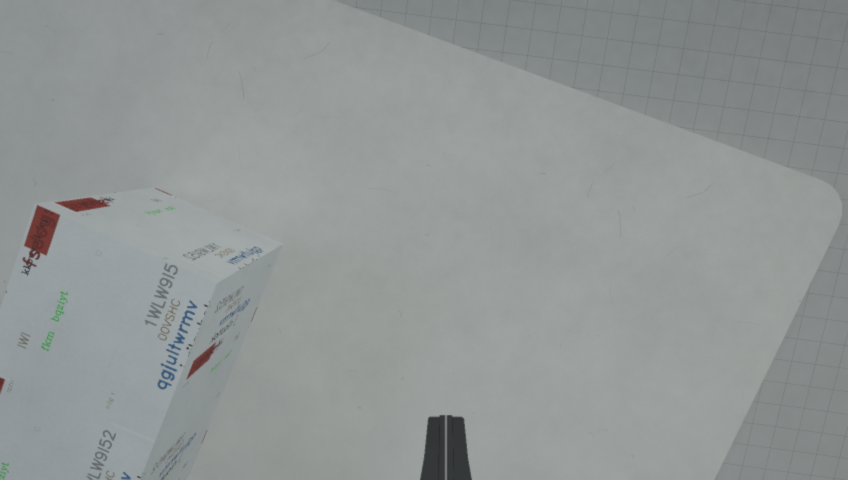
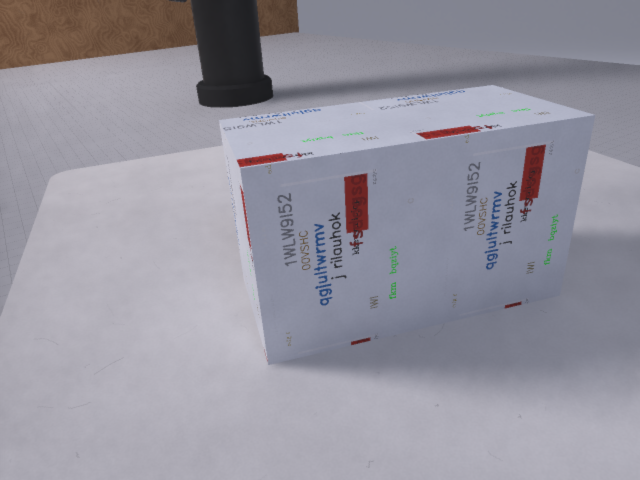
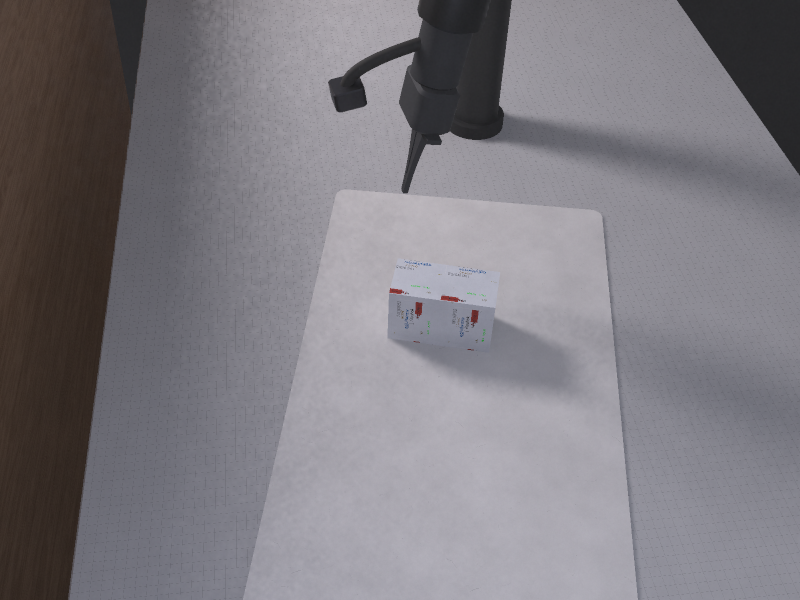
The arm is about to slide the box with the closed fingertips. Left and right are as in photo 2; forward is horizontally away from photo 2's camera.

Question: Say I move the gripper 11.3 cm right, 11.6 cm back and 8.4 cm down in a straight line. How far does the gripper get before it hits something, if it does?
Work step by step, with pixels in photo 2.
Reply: Path of the gripper's tip: (177, 1) to (458, 257)
Height above the table: 11.6 cm to 3.2 cm
After 9.3 cm, a finger hits the box at (298, 110).
Answer: About 9.3 cm
